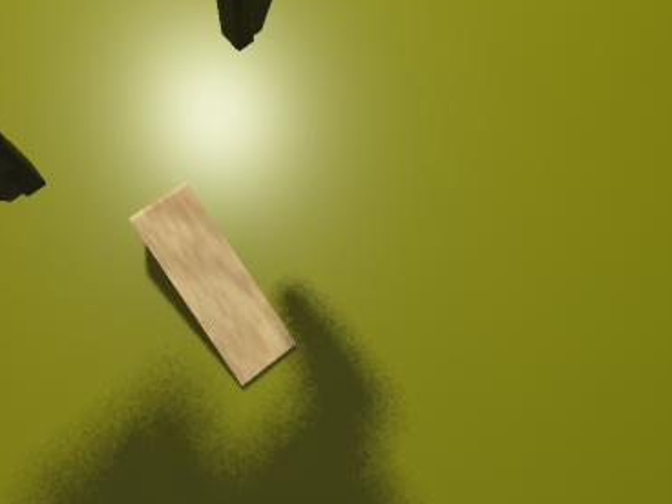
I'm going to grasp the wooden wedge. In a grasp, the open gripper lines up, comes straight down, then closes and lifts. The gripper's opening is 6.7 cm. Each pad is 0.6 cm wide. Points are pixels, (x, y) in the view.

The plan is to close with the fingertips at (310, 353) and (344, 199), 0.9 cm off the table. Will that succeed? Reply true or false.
false
